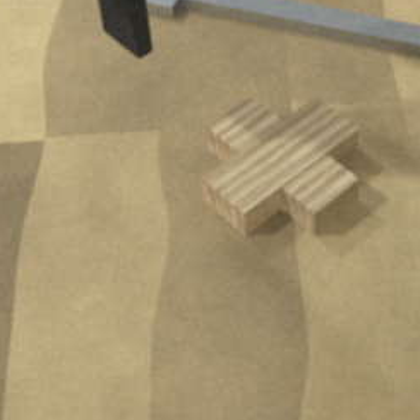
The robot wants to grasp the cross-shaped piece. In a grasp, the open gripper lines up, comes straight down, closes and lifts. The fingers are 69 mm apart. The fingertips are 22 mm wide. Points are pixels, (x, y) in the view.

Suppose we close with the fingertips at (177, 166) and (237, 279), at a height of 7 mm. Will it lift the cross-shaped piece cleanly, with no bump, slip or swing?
No.
